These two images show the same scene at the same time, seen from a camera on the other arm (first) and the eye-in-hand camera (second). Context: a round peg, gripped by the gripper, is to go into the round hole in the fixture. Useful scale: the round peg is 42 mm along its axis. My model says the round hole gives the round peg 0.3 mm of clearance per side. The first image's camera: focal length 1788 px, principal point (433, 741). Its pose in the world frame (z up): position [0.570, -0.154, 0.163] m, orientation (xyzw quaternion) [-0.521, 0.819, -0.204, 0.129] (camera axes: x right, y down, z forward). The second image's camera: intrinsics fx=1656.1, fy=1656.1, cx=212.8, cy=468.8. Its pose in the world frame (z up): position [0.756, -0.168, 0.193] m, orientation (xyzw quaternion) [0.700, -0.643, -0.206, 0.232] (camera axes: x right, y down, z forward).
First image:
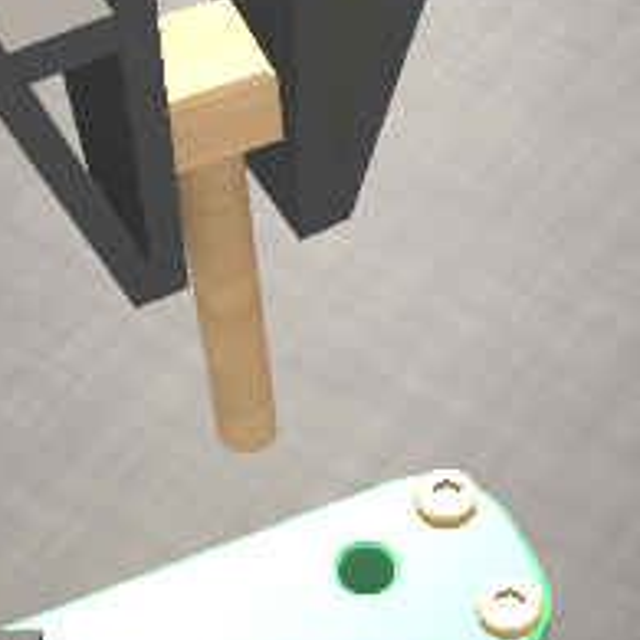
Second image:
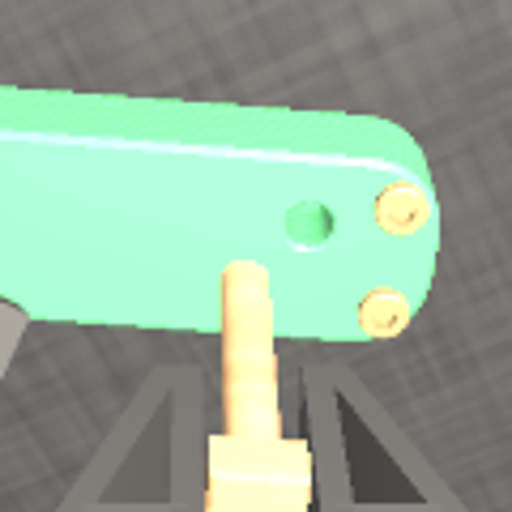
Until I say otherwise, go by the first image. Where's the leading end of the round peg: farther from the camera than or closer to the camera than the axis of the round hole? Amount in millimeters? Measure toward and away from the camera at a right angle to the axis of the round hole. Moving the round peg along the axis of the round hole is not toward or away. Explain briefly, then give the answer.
The first image: leading end at (247, 429), round hole at (366, 568)
The second image: leading end at (244, 282), round hole at (309, 227)
Let g be the gap along the axis, d the offset away from the first image's camera, and s the offset to the right in the first image
s ≈ -9.9 mm
In the first image it looks 12.9 mm out along the axis: 0.55 g + 0.83 d + 0.04 s = 12.9
In the second image it looks 5.0 mm out along the axis: 0.47 g - 0.75 d + 0.46 s = 5.0
Solving: g = 22.3 mm, d = 1.2 mm
Answer: Farther, 1.2 mm
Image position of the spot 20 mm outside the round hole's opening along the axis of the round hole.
(359, 445)
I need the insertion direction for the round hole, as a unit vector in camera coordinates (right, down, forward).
[0.00, 0.47, 0.88]
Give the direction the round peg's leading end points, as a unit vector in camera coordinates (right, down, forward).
[0.00, 0.47, 0.88]
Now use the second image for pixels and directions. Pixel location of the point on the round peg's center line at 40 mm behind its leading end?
(255, 506)
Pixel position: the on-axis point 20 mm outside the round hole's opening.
(319, 311)
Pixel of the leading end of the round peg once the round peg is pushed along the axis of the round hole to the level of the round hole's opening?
(239, 189)
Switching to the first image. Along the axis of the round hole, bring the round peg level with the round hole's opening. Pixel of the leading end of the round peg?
(267, 567)
